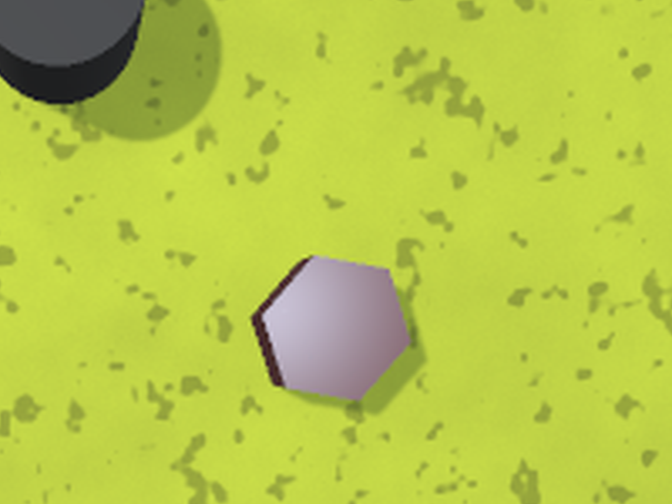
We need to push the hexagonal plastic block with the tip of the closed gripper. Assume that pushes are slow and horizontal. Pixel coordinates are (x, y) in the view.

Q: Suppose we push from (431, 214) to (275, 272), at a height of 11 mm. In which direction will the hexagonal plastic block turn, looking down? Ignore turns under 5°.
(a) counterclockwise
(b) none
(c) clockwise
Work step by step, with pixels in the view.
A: In the view, it goes mostly left.
The center of mass is at (328, 329).
The push's line passes above the center of mass.
Pushing left, above the center of mass, turns it counterclockwise.
Answer: a
